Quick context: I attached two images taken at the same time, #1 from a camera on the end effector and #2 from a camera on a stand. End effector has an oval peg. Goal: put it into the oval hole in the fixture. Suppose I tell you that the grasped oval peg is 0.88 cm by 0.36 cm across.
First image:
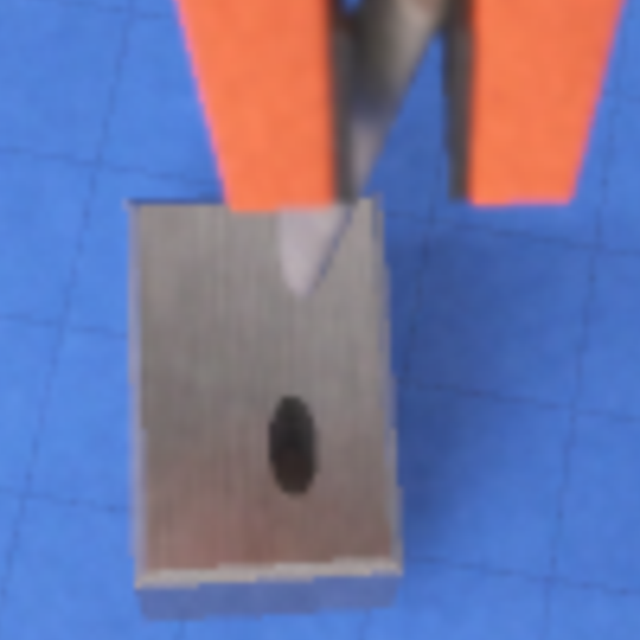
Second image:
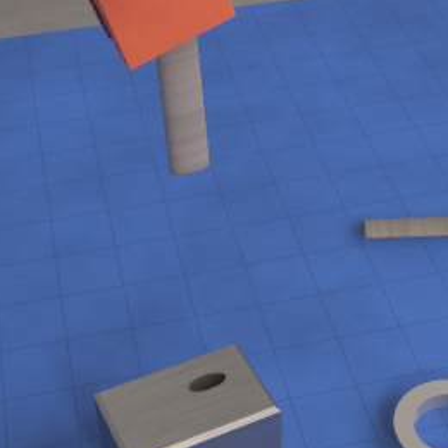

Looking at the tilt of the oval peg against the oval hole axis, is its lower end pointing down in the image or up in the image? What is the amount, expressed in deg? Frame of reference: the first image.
0 degrees

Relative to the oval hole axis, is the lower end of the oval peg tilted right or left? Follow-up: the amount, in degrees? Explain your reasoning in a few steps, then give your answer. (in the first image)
Lower end at (302, 240)
30 mm back along its center line: (365, 85)
If it were straight, that would be at (309, 81)
The difference has a component of 55.6 px right
At about 17.25 px/mm, that's 55.6 / 17.25 = 3.2 mm
Its back end leans asin(3.2 / 30) = 6° that way, so its lower end points left
=> Left, 6 degrees

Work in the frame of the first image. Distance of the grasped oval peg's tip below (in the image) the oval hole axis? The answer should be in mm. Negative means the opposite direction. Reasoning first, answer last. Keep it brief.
Lower end at (302, 240), oval hole at (293, 445)
Gap along the axis ≈ 65.2 mm
Pushed straight in, it lands at (293, 446)
Its miss has a component of 0.8 px down in the image
Scale that way ≈ 10.13 px/mm
Offset = 0.8 / 10.13 = 0.1 mm
=> +0.1

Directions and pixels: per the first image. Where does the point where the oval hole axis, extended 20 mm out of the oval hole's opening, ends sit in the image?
(295, 395)

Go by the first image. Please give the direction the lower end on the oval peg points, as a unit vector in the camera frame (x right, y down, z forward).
[-0.20, 0.33, 0.92]

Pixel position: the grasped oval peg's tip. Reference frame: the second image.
(190, 170)

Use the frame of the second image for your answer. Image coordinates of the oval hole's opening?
(207, 382)

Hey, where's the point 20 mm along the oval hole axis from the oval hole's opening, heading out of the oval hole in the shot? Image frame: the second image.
(202, 324)

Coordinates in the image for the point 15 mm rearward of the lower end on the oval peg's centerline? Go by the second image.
(183, 107)

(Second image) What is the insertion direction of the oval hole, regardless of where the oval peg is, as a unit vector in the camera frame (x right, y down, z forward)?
[0.03, 0.79, 0.61]

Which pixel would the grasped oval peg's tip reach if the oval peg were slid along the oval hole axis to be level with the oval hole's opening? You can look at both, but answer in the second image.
(207, 382)

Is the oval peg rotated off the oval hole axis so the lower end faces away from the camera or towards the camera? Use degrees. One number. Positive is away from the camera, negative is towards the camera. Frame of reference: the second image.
-6
